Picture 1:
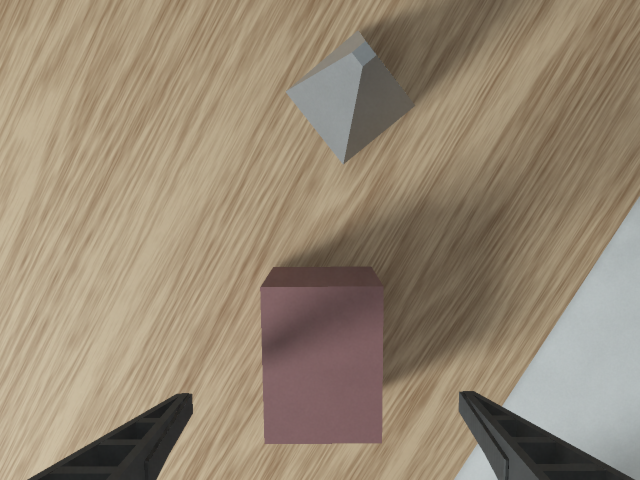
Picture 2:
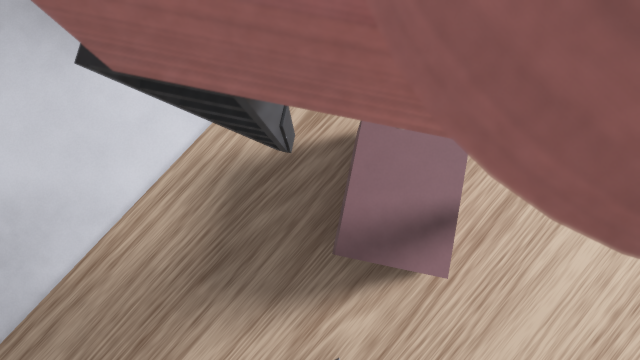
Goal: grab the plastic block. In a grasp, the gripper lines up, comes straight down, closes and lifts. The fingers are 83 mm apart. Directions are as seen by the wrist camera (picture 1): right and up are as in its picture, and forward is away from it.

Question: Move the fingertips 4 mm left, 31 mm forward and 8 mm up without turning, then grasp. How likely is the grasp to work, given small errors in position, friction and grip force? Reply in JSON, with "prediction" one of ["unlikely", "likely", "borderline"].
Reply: {"prediction": "likely"}
